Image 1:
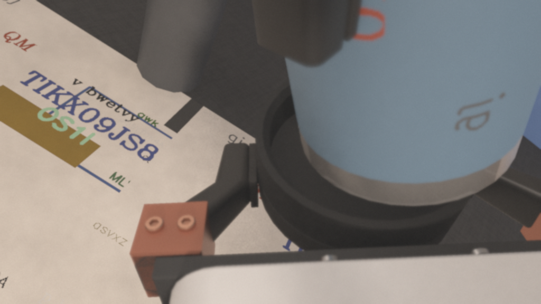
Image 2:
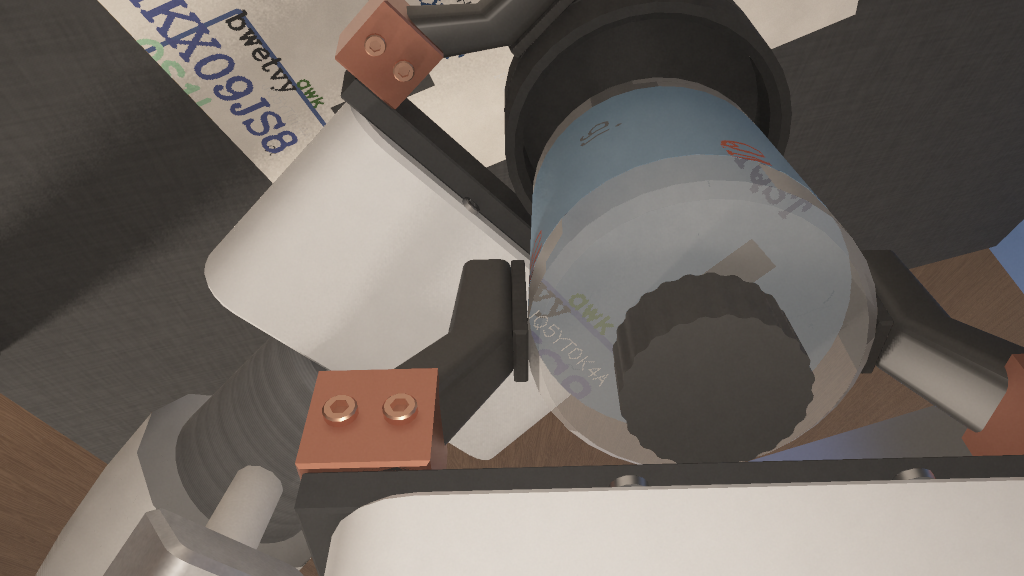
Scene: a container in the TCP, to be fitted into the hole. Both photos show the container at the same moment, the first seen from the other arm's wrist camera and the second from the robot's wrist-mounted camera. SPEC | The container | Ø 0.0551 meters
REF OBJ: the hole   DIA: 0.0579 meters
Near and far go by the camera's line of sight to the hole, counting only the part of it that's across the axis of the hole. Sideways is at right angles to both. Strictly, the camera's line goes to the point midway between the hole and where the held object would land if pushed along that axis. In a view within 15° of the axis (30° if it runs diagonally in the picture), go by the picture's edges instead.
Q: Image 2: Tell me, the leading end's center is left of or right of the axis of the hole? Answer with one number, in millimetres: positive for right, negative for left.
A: -2.7
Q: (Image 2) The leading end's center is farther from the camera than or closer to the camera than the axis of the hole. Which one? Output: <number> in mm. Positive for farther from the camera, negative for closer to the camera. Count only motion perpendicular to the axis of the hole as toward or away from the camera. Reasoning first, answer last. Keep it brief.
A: Image 2: leading end at (649, 193), hole at (646, 145)
Image 1: leading end at (401, 130), hole at (366, 130)
Let g be the gap along the axis, d the offset away from image 2's camera, and s the offset to the right in image 2
s ≈ -2.7 mm
In image 2 it looks 10.7 mm out along the axis: 0.52 g + 0.85 d + 0.01 s = 10.7
In image 1 it looks 2.1 mm out along the axis: 0.72 g - 0.01 d + 0.69 s = 2.1
Solving: g = 5.6 mm, d = 9.2 mm
Answer: 9.2
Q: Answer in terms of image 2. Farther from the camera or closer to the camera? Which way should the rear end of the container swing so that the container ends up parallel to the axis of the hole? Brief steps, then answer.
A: If it were straight, the container would be seen about 35° from end-on
It's seen about 23° from end-on
Its rear end leans 35 - 23 = 12° closer to the camera, so its leading end points farther from the camera
Answer: farther
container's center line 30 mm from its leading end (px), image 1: (406, 29)
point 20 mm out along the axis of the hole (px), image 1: (379, 75)
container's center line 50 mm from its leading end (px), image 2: (684, 300)
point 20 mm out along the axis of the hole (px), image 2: (661, 192)
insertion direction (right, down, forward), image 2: [-0.02, -0.65, 0.76]
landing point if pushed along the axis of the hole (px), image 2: (645, 180)
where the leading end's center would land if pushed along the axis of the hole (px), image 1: (396, 143)
